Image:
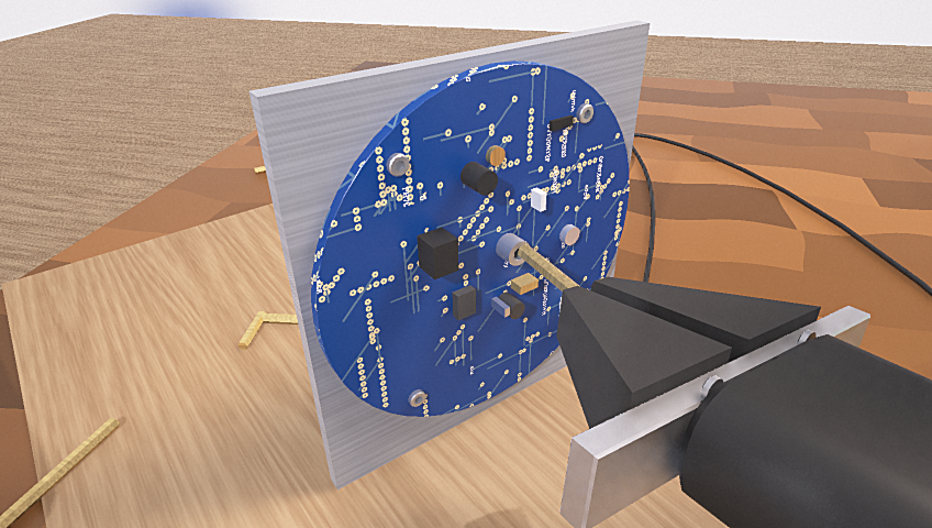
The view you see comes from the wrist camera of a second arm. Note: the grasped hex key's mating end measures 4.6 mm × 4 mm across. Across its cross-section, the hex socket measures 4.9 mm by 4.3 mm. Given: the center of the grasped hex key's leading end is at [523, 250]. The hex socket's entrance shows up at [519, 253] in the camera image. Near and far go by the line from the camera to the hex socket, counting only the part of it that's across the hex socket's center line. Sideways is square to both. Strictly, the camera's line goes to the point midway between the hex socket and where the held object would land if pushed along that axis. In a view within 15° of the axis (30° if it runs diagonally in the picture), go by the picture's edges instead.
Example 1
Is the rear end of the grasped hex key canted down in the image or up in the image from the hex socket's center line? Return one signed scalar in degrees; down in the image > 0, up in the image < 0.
4
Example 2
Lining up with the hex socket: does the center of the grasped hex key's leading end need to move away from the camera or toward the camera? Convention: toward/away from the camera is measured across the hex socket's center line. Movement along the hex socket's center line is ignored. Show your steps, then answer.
Tip at [523, 250], hex socket at [519, 253]
Gap along the axis ≈ 1.7 mm
Pushed straight in, it lands at [519, 247]
Its miss has a component of 3.2 px toward the camera
Scale that way ≈ 2.11 px/mm
Offset = 3.2 / 2.11 = 1.5 mm
Final answer: away
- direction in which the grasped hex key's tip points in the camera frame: [-0.48, -0.47, 0.74]
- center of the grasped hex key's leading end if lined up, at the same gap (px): [523, 256]
